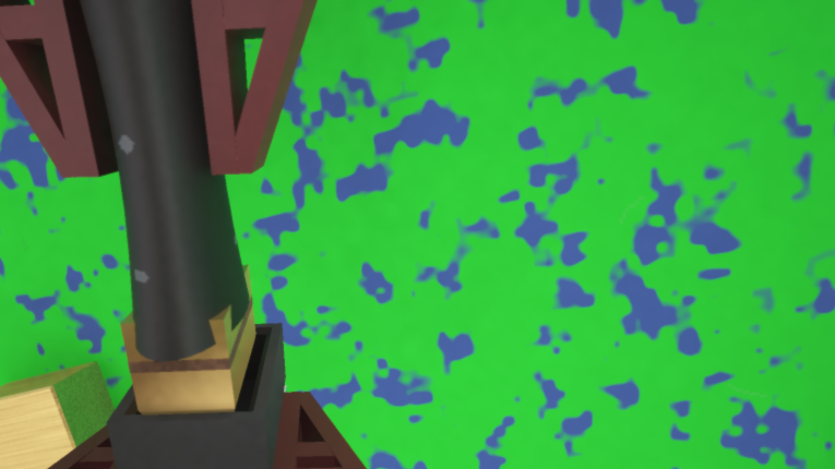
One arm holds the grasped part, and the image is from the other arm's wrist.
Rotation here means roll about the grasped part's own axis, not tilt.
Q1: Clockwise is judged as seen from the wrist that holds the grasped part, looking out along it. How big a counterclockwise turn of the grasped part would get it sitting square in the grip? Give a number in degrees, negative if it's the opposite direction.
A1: -4
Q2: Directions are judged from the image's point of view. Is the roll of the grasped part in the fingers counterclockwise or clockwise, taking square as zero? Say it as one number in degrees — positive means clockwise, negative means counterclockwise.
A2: -4
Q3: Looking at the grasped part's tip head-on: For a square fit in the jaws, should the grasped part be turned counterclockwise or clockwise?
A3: counterclockwise
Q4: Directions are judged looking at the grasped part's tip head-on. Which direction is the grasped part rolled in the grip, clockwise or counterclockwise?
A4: clockwise
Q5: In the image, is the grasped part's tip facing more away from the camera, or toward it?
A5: away
